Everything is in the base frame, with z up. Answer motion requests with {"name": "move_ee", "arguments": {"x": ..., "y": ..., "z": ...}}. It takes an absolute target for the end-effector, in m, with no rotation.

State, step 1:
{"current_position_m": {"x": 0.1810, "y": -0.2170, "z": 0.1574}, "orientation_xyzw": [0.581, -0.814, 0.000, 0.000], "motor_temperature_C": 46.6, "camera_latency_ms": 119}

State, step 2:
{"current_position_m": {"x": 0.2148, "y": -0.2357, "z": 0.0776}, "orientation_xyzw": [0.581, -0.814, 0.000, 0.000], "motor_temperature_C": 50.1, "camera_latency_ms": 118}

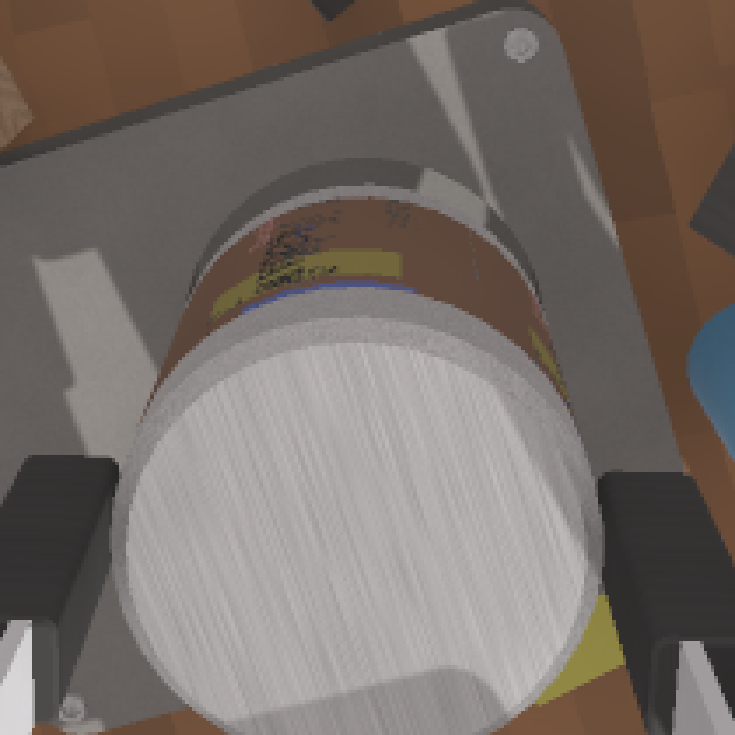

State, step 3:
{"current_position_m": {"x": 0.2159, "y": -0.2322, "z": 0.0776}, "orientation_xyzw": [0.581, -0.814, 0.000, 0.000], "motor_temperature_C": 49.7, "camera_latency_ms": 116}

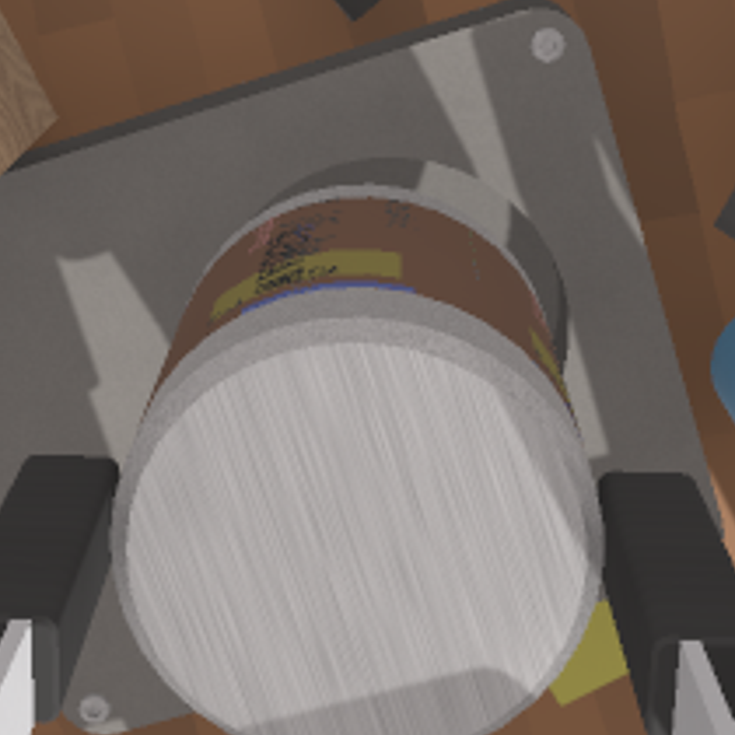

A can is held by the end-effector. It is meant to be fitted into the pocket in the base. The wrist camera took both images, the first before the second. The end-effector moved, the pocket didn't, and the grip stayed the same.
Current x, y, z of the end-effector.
{"x": 0.2159, "y": -0.2322, "z": 0.0776}
